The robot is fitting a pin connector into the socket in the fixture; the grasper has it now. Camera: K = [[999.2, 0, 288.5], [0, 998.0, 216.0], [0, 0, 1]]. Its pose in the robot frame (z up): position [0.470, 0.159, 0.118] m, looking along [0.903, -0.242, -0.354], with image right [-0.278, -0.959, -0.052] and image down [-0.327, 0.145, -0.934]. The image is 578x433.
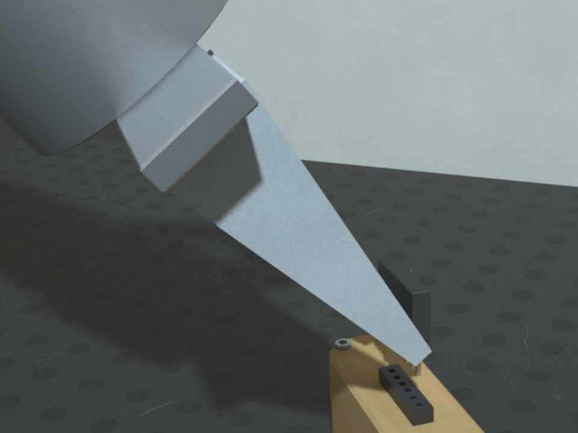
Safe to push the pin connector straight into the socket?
Yes. It's lined up and straight, so push it straight in.
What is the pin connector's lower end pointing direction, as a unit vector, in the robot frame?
[0.00, 0.00, -1.00]
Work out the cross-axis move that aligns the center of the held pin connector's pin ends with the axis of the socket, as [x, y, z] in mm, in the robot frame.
[0.1, -0.2, 0.0]
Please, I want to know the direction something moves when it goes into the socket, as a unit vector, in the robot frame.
[0.00, 0.00, -1.00]
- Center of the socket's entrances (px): (405, 386)
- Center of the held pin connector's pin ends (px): (404, 358)
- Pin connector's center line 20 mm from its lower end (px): (403, 285)
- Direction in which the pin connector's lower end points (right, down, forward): [0.05, 0.93, 0.35]
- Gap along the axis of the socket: 8.2 mm
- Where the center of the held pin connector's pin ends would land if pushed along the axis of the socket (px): (404, 386)
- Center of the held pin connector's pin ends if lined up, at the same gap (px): (404, 358)
